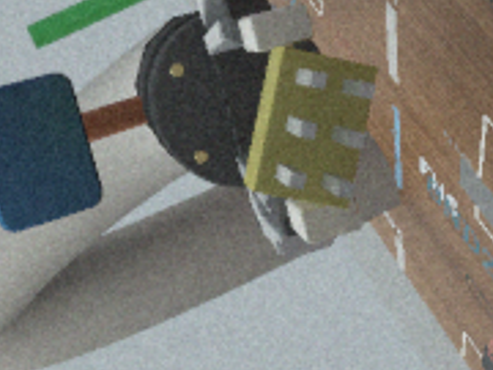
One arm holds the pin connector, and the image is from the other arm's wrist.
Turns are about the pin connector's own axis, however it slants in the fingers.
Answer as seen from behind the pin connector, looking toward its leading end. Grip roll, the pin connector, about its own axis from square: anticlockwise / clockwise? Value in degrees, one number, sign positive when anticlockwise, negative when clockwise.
27
